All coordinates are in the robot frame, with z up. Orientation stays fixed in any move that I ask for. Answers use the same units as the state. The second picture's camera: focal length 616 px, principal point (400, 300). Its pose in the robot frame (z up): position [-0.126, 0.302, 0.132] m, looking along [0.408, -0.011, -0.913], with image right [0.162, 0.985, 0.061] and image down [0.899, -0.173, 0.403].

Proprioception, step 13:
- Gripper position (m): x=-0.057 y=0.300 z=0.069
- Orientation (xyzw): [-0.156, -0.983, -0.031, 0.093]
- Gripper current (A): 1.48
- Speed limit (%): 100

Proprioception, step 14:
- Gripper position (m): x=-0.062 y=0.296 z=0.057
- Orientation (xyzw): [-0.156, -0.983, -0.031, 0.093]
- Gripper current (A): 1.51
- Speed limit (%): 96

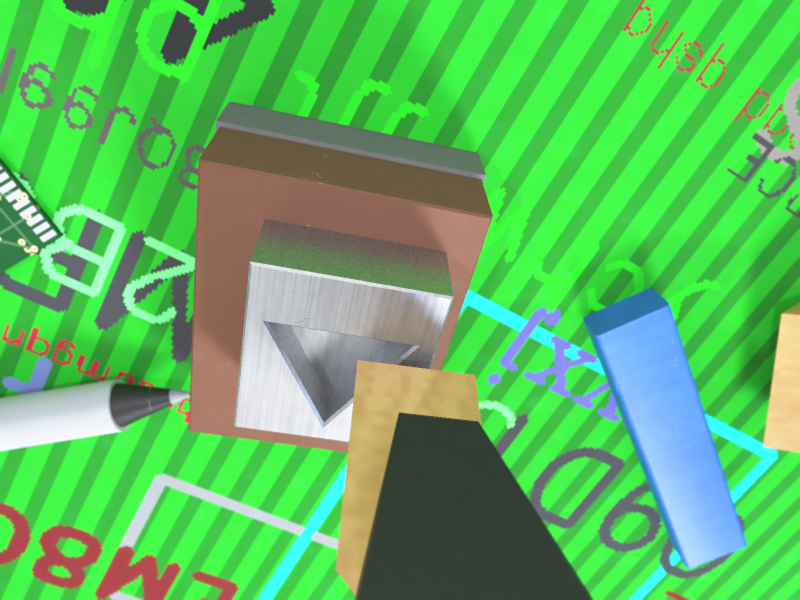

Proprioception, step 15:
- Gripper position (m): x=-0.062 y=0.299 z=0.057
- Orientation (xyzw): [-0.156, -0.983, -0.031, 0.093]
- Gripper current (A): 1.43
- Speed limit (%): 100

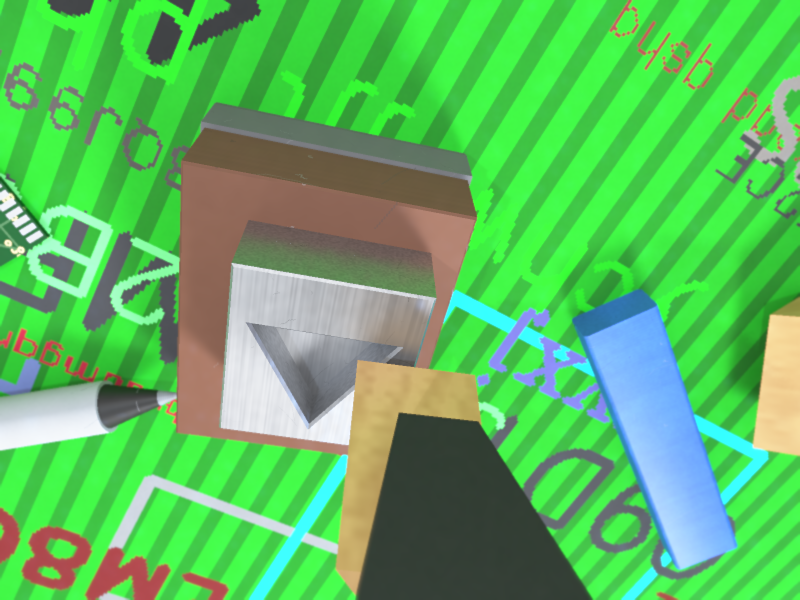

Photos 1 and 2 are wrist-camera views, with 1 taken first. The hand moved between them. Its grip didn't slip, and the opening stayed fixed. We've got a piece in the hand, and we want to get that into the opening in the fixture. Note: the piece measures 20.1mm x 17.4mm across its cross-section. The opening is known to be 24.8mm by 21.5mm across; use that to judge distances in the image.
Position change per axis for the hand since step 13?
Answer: x=-0.005 y=-0.001 z=-0.012
